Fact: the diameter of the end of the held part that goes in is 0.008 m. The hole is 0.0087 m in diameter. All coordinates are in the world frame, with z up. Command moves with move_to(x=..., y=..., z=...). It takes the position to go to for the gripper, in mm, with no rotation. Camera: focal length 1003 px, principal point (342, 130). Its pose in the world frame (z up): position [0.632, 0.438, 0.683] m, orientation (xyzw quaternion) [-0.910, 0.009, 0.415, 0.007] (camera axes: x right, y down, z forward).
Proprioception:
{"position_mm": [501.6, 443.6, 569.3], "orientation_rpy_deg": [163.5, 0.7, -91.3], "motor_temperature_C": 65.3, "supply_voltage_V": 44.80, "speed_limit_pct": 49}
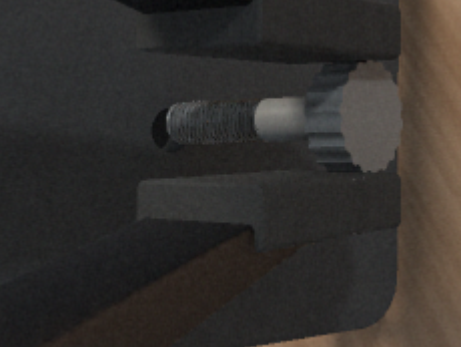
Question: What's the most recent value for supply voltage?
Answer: 44.80 V
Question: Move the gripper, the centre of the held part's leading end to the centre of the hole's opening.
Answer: move_to(x=498.6, y=442.3, z=569.4)
